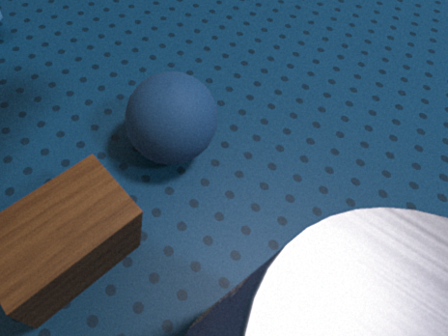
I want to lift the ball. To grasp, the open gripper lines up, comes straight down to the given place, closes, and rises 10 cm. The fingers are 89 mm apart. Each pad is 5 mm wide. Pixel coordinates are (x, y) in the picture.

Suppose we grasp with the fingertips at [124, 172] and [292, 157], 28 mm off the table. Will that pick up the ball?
No.
